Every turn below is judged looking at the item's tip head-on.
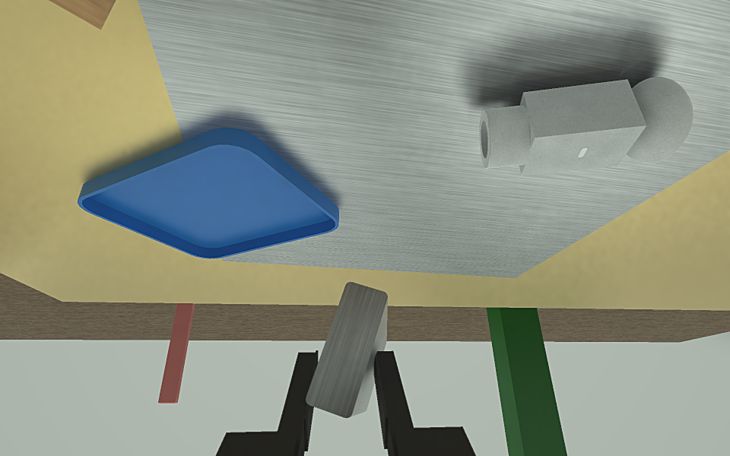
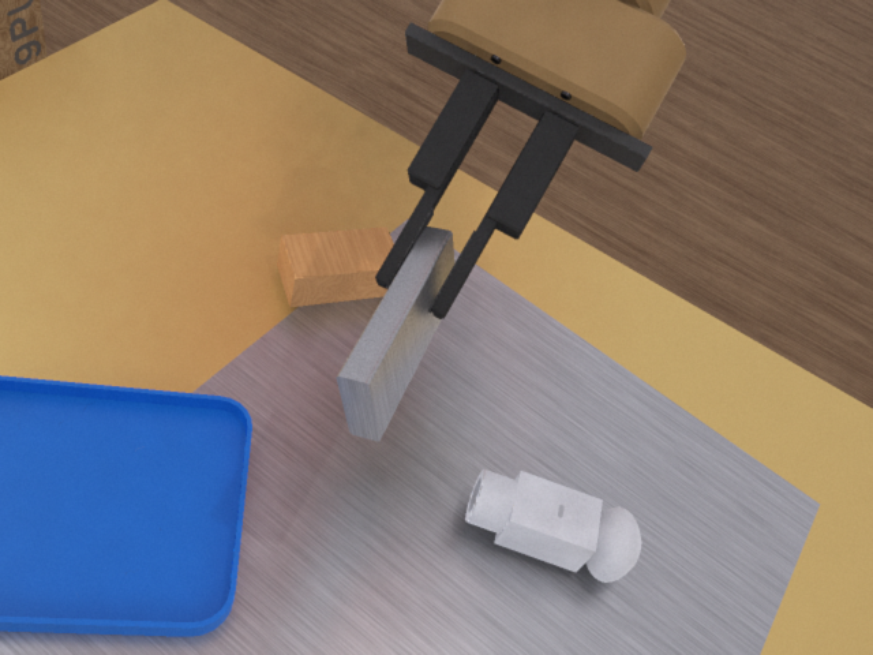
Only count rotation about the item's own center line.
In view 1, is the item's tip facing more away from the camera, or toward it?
away

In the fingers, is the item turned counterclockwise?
yes
